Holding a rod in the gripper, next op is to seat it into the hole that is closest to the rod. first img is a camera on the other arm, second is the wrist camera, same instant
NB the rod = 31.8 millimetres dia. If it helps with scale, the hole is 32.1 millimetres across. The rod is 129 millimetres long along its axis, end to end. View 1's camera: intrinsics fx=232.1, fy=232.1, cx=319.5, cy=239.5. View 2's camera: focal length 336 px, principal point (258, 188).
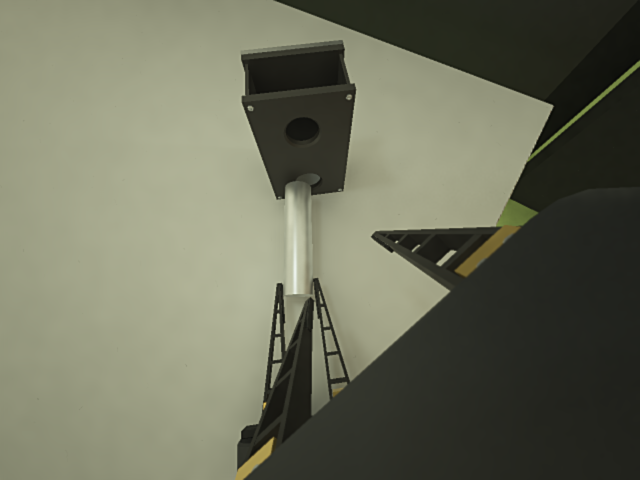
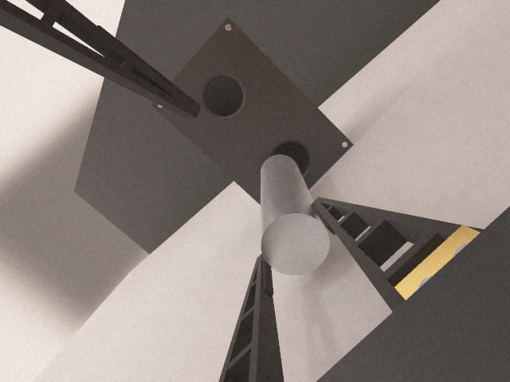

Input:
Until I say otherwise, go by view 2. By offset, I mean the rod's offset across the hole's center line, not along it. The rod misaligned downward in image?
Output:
Yes
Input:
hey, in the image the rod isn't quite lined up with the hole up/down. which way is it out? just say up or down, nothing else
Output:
down
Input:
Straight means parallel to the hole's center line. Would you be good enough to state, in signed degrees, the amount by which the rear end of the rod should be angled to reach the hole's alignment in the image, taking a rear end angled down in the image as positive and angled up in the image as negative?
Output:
-6°
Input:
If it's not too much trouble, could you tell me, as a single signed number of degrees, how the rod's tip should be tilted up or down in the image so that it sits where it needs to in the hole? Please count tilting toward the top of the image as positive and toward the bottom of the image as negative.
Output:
-6°
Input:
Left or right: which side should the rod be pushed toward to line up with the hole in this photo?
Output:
right
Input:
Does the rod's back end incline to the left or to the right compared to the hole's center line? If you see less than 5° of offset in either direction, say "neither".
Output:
neither
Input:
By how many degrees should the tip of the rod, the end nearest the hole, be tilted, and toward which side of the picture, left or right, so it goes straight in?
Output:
2° to the left
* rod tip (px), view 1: (298, 188)
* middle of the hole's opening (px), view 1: (308, 182)
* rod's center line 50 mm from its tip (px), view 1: (298, 225)
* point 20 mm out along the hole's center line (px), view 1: (310, 196)
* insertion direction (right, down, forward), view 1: [-0.13, -0.92, 0.38]
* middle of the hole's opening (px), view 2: (290, 161)
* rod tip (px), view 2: (279, 173)
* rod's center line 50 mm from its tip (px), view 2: (283, 191)
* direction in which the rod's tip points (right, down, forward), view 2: [0.00, -0.30, 0.95]
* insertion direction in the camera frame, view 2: [-0.03, -0.19, 0.98]
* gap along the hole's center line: 6.8 mm
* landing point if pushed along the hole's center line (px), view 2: (278, 172)
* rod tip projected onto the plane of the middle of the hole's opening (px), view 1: (297, 183)
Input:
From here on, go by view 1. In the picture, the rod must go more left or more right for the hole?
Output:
More right
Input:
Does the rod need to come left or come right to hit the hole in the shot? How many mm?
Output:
Right, 13.6 mm
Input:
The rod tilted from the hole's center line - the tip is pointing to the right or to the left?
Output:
right
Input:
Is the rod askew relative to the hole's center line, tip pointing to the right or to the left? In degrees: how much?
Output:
right, 6°
